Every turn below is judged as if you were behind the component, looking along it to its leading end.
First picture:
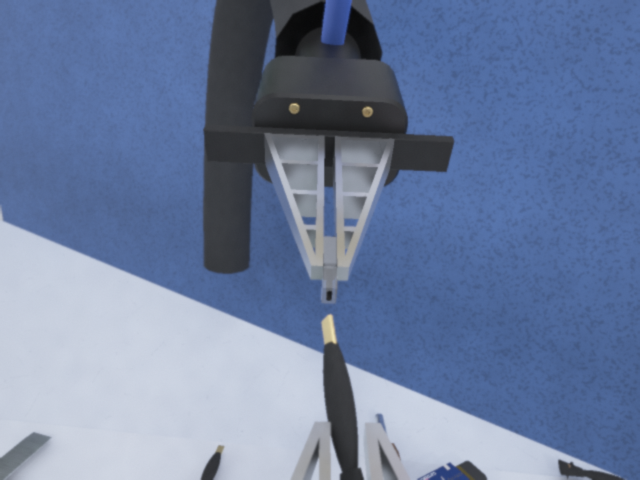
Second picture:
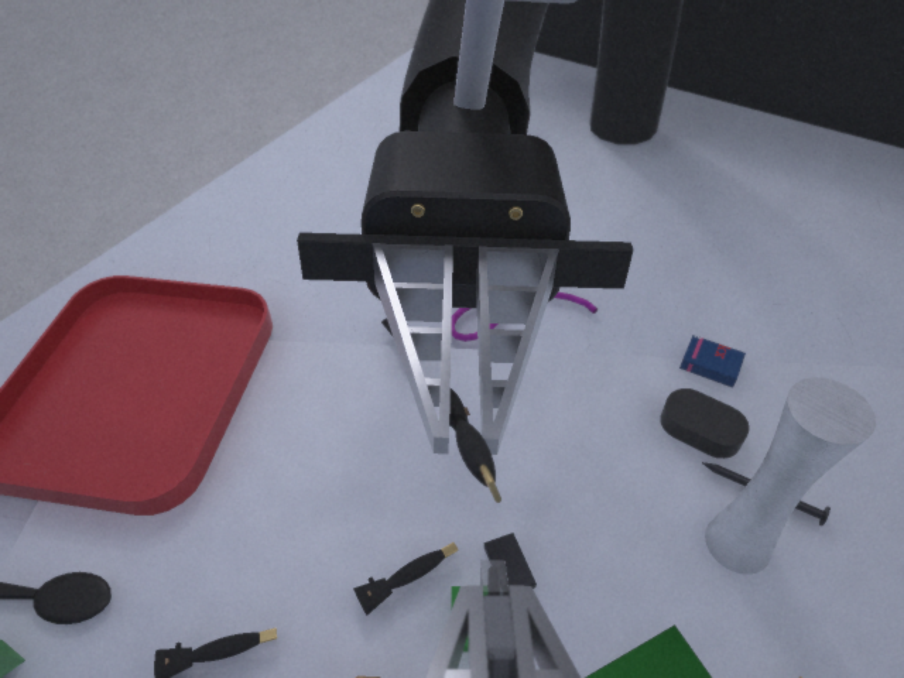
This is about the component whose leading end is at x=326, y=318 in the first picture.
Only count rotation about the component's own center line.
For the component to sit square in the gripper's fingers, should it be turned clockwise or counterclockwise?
counterclockwise
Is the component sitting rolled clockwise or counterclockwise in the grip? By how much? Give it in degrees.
24° clockwise
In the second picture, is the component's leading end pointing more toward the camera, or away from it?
toward
